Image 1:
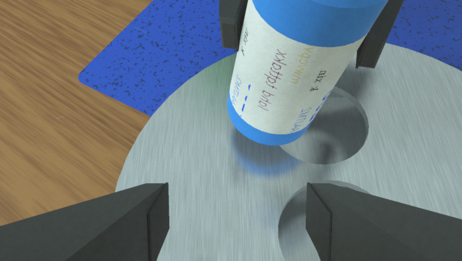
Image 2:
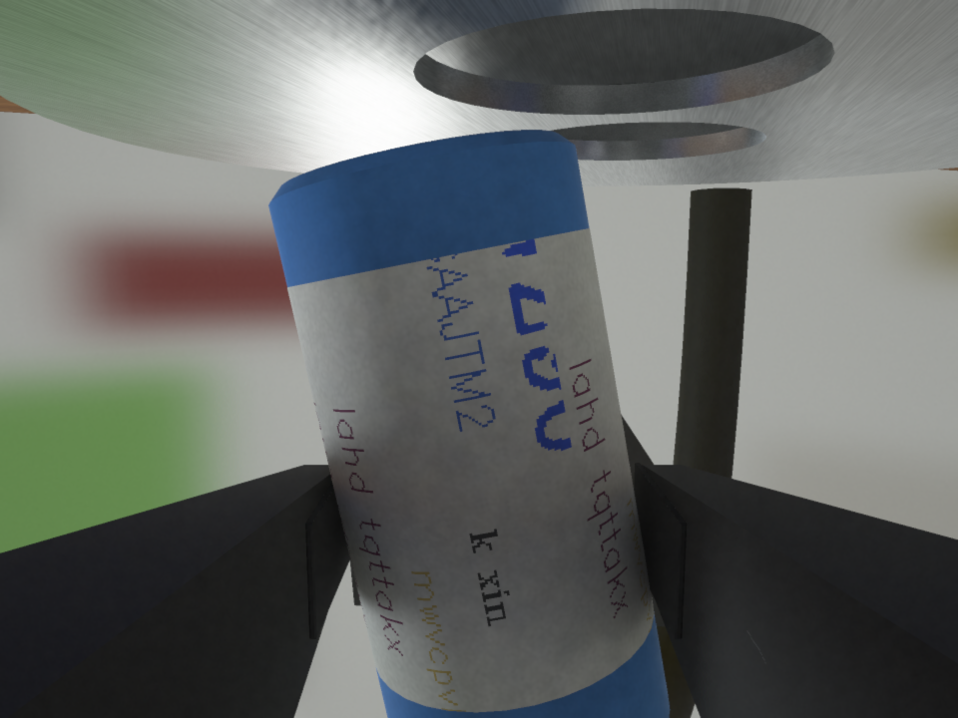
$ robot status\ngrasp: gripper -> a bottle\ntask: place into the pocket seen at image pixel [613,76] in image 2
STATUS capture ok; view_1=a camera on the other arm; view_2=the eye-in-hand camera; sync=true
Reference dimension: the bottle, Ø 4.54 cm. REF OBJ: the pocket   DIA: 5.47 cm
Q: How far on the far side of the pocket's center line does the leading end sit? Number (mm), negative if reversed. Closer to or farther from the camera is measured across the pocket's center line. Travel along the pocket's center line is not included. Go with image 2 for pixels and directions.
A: +5
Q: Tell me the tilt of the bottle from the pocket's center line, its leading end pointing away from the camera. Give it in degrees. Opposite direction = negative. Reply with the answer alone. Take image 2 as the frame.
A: -1
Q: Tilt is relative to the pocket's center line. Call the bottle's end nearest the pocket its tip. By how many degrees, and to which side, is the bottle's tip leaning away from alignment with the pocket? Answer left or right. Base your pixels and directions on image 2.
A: 11 degrees, left
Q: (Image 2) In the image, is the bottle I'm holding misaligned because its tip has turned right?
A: No
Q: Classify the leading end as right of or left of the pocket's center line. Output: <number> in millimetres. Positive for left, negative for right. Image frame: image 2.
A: +27
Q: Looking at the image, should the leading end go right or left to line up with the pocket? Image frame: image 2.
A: Right
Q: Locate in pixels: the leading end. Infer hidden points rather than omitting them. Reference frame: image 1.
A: [268, 109]
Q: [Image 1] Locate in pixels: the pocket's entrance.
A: [317, 120]
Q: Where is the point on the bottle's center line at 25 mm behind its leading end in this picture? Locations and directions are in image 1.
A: [280, 81]
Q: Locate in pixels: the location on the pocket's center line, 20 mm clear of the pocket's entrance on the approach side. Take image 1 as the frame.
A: [323, 98]
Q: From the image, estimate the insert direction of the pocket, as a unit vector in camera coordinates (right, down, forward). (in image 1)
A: [0.06, 0.54, 0.84]
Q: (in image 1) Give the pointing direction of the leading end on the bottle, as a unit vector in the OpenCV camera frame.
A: [-0.13, 0.49, 0.86]
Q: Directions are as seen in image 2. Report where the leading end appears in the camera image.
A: [421, 165]
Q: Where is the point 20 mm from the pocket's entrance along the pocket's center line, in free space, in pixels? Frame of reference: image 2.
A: [609, 224]
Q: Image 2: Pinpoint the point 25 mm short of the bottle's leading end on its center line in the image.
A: [454, 330]
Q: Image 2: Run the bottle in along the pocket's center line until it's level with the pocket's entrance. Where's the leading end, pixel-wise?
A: [420, 86]
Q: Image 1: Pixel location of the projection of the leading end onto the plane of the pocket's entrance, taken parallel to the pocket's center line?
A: [268, 121]
